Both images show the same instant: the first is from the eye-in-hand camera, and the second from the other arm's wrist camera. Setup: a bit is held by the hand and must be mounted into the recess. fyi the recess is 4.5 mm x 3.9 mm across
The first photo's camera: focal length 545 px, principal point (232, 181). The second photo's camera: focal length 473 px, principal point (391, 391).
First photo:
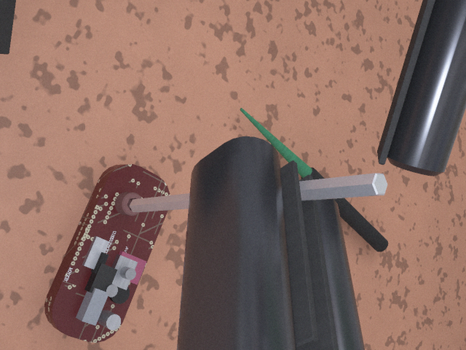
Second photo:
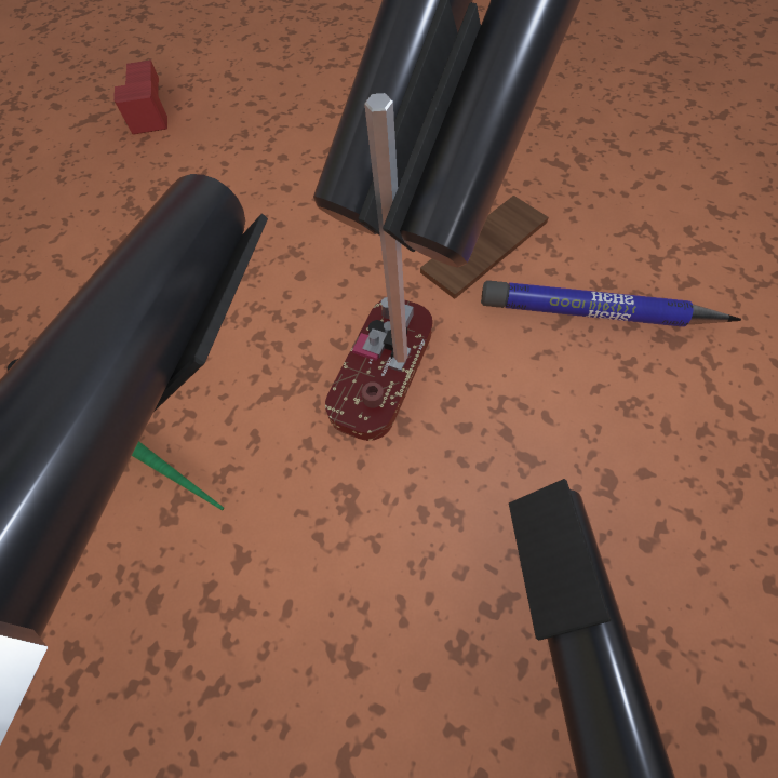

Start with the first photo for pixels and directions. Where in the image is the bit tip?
(135, 205)
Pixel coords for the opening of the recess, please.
(133, 204)
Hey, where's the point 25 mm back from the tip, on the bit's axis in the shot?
(184, 201)
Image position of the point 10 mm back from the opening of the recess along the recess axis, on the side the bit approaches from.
(147, 205)
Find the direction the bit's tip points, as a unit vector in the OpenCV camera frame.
[-0.62, 0.08, 0.78]
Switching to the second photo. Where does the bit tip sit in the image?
(400, 357)
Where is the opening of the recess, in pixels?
(372, 390)
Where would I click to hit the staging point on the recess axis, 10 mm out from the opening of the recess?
(370, 377)
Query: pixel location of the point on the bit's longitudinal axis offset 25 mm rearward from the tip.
(397, 314)
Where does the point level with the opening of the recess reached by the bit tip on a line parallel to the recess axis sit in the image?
(401, 391)
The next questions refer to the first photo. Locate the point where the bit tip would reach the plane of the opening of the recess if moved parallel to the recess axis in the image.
(103, 202)
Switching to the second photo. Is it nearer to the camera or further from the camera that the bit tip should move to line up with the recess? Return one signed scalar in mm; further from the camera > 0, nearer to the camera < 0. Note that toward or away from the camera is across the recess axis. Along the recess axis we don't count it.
0.9
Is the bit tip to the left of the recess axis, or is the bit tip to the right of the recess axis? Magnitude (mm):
Right, 10.2 mm
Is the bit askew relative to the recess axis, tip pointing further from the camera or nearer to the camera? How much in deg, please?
Further, 5°
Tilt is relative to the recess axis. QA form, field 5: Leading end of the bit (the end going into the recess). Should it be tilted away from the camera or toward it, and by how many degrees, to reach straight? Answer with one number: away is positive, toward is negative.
-5°
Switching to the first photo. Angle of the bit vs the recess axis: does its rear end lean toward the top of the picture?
Yes
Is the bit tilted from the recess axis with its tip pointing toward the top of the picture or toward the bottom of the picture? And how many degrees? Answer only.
Down, 5°
